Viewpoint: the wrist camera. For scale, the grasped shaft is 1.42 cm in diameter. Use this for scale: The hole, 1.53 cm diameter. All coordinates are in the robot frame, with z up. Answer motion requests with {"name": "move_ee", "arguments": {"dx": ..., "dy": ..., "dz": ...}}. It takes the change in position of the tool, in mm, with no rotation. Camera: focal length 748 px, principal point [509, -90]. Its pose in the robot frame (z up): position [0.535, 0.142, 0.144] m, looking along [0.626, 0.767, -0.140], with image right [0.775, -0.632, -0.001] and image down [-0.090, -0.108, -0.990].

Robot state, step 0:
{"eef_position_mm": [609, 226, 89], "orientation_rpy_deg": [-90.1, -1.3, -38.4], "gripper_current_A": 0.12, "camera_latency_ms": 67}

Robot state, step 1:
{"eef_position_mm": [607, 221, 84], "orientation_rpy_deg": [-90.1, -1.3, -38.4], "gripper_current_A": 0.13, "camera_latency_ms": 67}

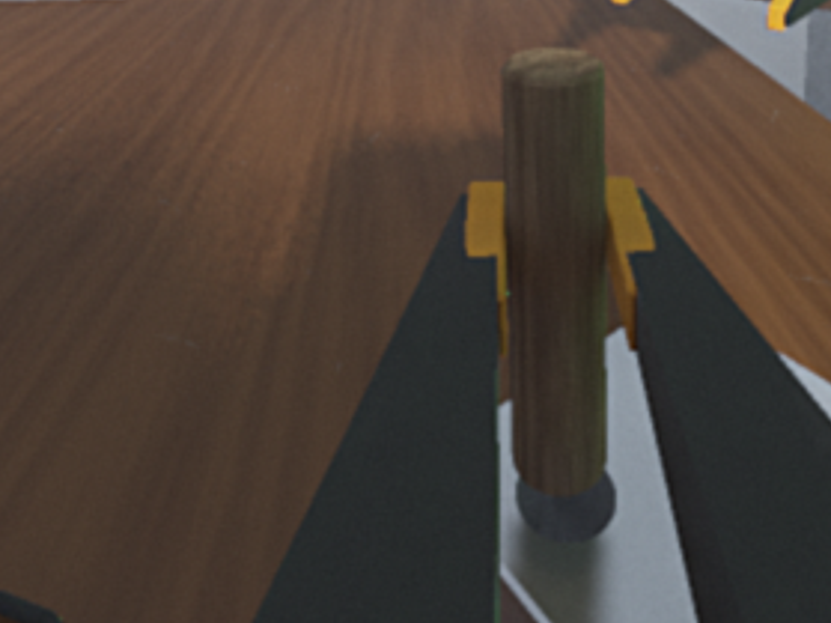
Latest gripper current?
0.13 A
